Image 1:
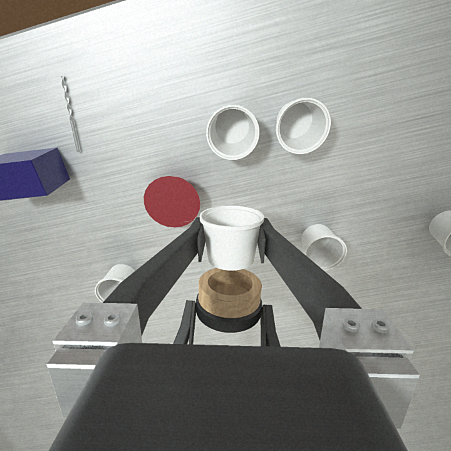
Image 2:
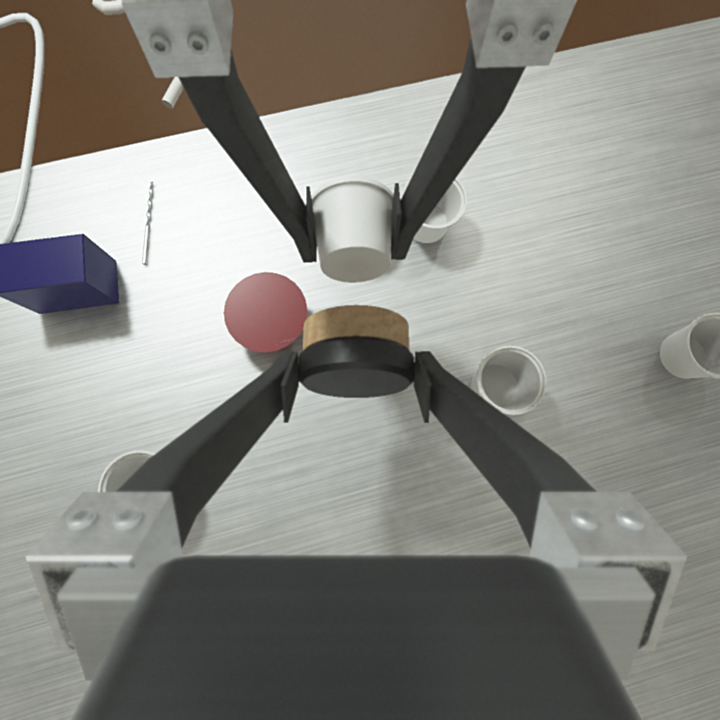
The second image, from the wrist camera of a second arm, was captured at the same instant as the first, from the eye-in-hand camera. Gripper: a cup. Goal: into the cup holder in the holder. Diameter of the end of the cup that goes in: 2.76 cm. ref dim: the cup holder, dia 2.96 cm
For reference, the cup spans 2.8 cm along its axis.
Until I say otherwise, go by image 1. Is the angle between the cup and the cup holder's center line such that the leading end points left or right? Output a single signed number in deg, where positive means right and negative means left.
2
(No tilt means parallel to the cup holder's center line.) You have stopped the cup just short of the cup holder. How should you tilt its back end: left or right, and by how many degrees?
Right, 2°
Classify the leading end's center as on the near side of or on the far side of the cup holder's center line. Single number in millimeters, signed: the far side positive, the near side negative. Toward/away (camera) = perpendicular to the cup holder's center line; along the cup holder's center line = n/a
-9
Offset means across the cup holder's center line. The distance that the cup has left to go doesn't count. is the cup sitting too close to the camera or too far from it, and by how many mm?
too close to the camera, 9 mm
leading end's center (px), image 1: (231, 258)
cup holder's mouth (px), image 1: (230, 282)
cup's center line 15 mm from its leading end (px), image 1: (231, 235)
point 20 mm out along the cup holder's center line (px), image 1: (231, 255)
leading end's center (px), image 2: (355, 265)
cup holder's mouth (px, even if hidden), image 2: (356, 327)
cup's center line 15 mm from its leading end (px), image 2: (353, 233)
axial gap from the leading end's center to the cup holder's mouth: 22 mm
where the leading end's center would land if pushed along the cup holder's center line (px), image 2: (354, 317)
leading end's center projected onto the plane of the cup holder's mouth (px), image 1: (229, 290)
